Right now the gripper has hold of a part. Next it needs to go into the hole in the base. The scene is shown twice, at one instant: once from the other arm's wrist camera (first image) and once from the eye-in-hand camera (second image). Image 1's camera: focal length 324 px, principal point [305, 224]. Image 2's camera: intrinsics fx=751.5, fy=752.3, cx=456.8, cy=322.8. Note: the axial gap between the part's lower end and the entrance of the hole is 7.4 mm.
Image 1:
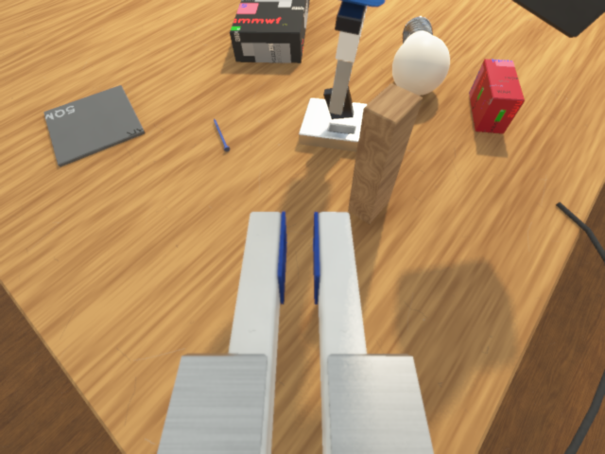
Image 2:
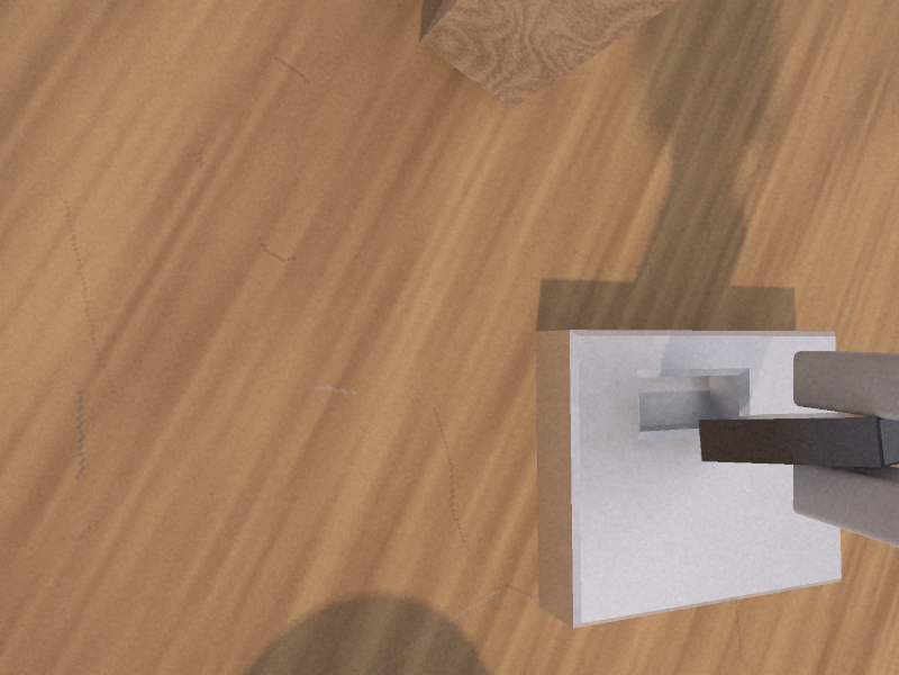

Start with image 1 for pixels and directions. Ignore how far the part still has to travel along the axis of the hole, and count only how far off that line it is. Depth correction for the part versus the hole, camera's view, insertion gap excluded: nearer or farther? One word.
nearer
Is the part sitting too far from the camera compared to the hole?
Yes
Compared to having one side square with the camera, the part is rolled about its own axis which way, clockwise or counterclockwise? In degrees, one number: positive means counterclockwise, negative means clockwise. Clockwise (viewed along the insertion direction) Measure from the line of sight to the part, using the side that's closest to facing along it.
-19
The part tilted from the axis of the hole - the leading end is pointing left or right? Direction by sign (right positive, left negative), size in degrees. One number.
+16
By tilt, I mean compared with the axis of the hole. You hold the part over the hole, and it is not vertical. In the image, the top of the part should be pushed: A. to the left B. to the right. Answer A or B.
B
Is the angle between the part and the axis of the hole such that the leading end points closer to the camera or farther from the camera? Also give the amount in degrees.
Farther, 3 degrees
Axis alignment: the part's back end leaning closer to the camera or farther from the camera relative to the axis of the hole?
Closer
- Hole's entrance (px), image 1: [341, 128]
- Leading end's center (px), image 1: [343, 116]
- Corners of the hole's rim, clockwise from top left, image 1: [330, 123], [355, 126], [354, 133], [328, 130]
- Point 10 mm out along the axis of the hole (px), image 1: [342, 117]
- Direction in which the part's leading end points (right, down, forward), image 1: [0.30, 0.48, 0.82]
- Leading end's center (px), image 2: [732, 436]
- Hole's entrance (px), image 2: [695, 402]
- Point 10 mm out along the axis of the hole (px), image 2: [743, 407]
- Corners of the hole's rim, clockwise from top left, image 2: [643, 377], [743, 375], [745, 426], [644, 432]
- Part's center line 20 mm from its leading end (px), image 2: [874, 437]
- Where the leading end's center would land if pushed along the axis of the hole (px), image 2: [698, 431]
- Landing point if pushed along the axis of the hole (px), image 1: [342, 124]
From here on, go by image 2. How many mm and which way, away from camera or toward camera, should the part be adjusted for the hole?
0.9 mm toward the camera.
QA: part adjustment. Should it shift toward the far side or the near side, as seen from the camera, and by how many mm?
Near side, 0.9 mm
